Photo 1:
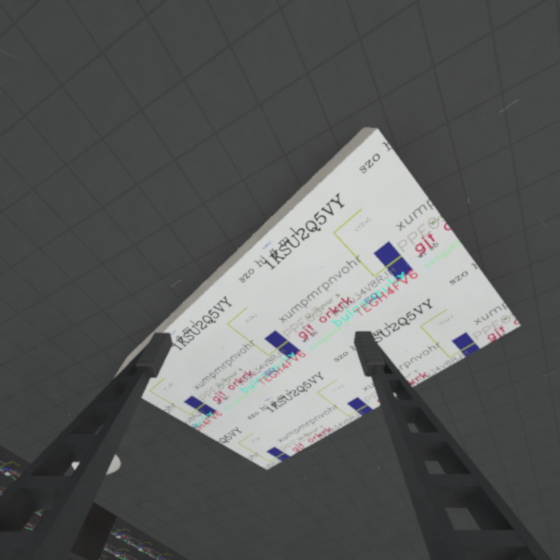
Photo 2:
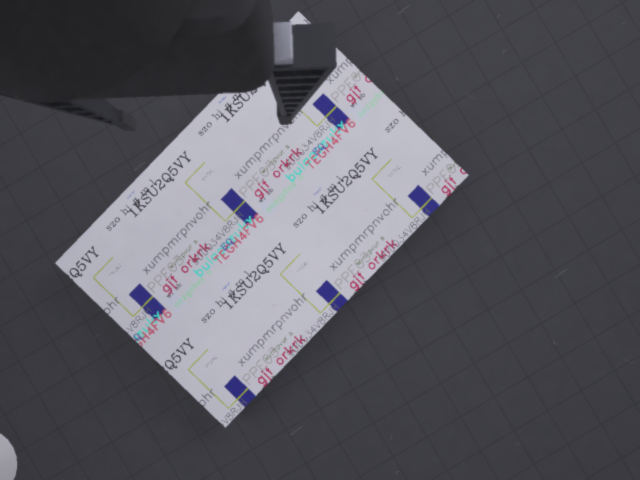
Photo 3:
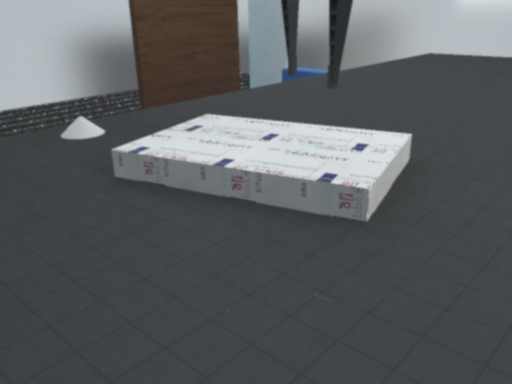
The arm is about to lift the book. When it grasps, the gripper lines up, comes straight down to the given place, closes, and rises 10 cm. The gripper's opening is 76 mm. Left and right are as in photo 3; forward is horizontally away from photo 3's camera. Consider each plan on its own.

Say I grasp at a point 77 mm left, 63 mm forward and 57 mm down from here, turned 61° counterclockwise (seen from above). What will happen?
It slips out as the fingers close.

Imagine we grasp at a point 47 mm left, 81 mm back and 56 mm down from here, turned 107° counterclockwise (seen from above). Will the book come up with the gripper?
No.

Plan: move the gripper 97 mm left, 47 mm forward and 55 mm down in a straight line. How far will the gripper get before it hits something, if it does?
About 99 mm

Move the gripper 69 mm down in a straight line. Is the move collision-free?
No
